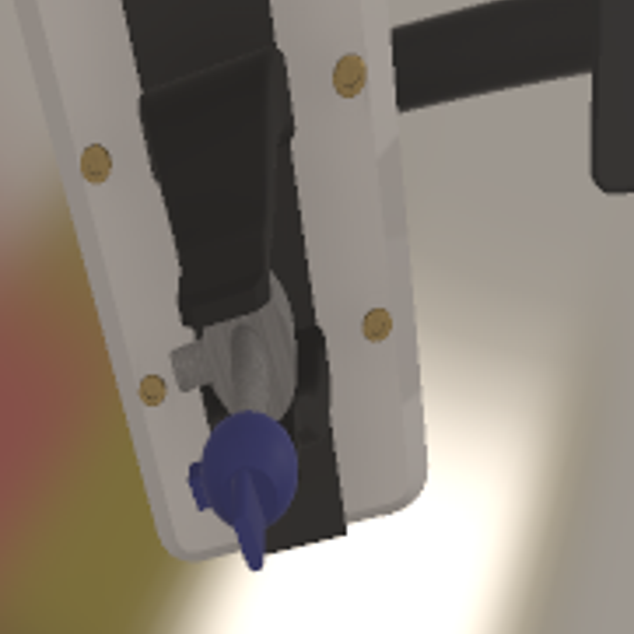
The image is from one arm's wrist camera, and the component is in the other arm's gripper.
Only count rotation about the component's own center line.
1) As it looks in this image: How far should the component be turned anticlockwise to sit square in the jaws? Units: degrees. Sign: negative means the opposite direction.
-6
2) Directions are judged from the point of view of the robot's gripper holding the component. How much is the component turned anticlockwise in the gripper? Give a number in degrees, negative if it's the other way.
-6
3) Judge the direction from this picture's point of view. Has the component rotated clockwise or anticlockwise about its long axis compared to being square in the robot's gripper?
anticlockwise
